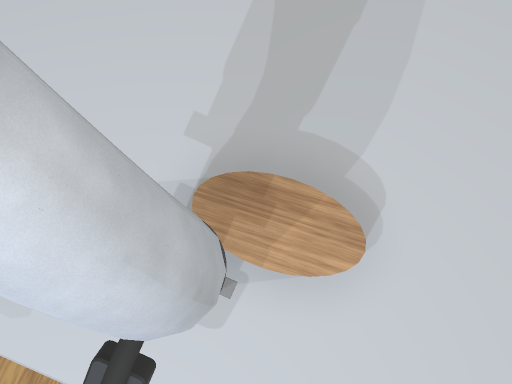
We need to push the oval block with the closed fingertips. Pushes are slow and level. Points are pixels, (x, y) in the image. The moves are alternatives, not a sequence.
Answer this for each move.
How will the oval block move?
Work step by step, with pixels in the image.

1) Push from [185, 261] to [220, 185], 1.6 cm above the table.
Center of mass: [278, 224]
Looking along the push, its line passes 5.3 cm left of the center of mass.
Pushing on the left turns it clockwise.
Answer: It slides, and turns clockwise by about 30° (seen from above).

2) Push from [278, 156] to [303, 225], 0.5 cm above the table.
Center of mass: [278, 224]
Looking along the push, its line passes 1.9 cm left of the center of mass.
Pushing on the left turns it clockwise.
Answer: It slides, and turns clockwise by about 25° (seen from above).

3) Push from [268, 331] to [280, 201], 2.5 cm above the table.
Center of mass: [278, 224]
The line of the push goes through the center of mass.
That leaves almost no lever to turn it.
Answer: It slides along with almost no turn.

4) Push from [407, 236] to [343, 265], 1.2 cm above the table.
Center of mass: [278, 224]
Looking along the push, its line passes 4.9 cm left of the center of mass.
Pushing on the left turns it clockwise.
Answer: It slides, and turns clockwise by about 10° (seen from above).

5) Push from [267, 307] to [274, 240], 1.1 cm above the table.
Center of mass: [278, 224]
Looking along the push, its line passes 0.2 cm left of the center of mass.
That leaves almost no lever to turn it.
Answer: It slides along with almost no turn.

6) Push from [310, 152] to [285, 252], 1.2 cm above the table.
Center of mass: [278, 224]
Looking along the push, its line passes 1.1 cm left of the center of mass.
Pushing on the left turns it clockwise.
Answer: It slides, and turns clockwise by about 30° (seen from above).

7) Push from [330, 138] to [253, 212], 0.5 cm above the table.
Center of mass: [278, 224]
Looking along the push, its line passes 2.0 cm right of the center of mass.
Pushing on the right turns it counterclockwise.
Answer: It slides, and turns counterclockwise by about 30° (seen from above).

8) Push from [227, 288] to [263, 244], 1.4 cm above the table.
Center of mass: [278, 224]
Looking along the push, its line passes 0.2 cm right of the center of mass.
That leaves almost no lever to turn it.
Answer: It slides along with almost no turn.
